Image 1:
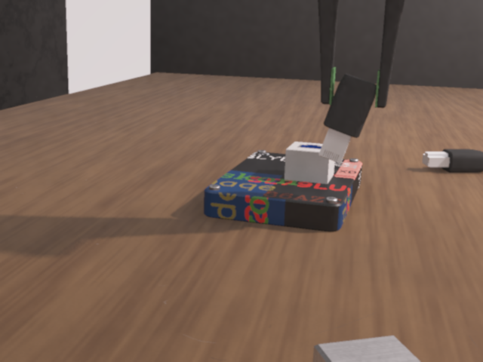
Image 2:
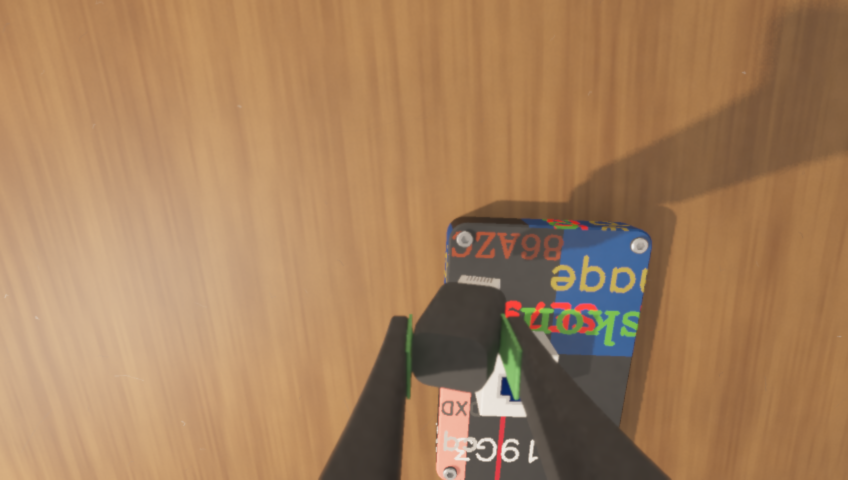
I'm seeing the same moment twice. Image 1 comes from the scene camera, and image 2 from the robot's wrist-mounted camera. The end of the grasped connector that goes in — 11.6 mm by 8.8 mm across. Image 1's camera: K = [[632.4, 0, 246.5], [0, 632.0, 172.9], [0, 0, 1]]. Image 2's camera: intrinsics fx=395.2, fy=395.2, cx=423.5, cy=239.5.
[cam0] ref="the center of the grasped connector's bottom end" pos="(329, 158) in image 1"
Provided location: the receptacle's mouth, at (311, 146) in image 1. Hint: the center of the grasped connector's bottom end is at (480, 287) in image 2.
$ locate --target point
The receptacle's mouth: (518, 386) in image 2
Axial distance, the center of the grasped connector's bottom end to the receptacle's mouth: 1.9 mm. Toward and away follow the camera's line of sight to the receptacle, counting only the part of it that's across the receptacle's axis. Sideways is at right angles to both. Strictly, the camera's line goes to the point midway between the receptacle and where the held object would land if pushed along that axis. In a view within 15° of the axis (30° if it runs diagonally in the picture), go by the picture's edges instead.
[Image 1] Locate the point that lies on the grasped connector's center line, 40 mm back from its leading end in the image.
(360, 82)

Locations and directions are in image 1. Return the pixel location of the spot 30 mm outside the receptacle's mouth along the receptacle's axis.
(314, 93)

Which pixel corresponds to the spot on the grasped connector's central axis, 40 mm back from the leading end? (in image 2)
(449, 358)

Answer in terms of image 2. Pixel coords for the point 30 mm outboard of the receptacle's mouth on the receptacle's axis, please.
(546, 456)

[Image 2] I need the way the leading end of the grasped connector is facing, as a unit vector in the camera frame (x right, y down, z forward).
[0.30, -0.27, 0.92]

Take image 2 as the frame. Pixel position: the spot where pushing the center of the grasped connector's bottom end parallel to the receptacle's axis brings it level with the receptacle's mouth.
(479, 284)

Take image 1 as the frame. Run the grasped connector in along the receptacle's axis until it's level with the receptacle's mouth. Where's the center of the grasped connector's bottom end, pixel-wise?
(329, 162)

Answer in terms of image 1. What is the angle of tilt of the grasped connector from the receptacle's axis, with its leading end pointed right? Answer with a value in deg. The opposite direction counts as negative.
-17

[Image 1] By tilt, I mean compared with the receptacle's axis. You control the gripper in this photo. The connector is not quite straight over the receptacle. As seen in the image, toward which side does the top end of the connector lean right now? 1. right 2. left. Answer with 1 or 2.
1

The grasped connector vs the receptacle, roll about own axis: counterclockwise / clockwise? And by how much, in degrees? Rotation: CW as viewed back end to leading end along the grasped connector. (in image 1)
Counterclockwise, 2°

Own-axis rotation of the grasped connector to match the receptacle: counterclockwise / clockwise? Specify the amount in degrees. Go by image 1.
Clockwise, 2°

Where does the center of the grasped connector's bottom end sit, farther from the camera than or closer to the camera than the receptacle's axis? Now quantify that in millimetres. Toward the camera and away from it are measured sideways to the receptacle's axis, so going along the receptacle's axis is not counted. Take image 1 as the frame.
Closer, 37 mm

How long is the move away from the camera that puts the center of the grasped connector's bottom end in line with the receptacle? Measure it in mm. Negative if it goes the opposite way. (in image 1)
+37

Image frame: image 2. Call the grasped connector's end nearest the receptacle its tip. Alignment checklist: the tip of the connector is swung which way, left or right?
right

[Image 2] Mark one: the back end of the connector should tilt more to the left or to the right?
right

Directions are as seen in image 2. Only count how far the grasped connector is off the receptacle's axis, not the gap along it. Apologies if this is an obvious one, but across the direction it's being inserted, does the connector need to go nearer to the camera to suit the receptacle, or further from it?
further

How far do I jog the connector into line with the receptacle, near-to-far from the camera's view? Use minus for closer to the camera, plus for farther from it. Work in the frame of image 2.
+38 mm
